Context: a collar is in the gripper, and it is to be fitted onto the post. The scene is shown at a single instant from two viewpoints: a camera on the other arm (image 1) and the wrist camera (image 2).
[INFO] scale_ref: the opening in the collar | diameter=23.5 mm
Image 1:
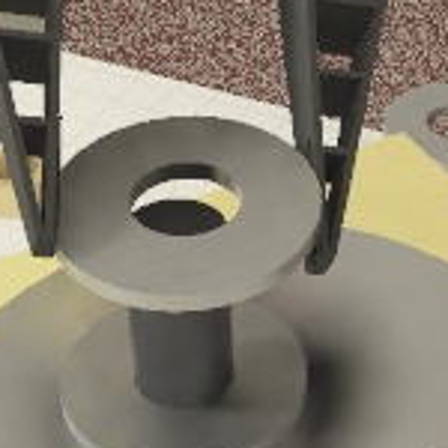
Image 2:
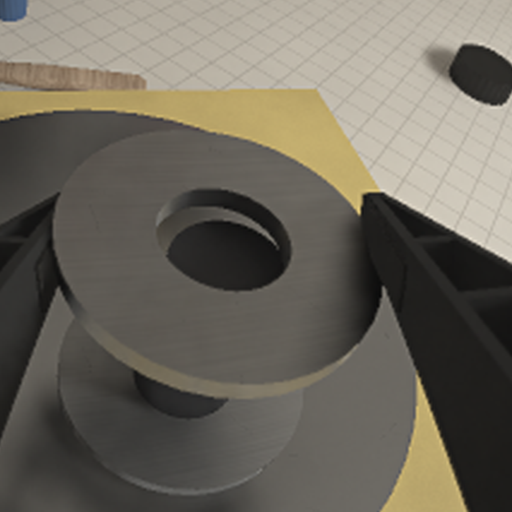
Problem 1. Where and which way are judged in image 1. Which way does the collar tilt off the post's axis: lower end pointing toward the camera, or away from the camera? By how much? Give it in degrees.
away, 4°
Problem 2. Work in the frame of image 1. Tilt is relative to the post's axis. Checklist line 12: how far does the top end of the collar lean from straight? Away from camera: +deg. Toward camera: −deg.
-4°
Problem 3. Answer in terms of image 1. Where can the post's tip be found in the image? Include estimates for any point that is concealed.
[173, 230]
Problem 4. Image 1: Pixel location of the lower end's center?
[186, 214]
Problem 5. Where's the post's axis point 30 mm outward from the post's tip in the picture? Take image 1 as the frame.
[164, 112]
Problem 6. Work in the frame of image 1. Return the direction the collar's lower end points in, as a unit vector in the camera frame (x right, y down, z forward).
[-0.04, 0.76, 0.65]
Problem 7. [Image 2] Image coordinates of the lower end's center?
[218, 254]
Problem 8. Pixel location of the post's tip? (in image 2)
[229, 269]
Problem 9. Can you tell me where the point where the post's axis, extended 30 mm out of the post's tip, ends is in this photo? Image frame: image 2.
[279, 149]
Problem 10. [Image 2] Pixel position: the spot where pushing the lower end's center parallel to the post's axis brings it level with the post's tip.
[213, 267]
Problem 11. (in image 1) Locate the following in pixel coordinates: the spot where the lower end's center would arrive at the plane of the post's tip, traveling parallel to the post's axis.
[187, 229]
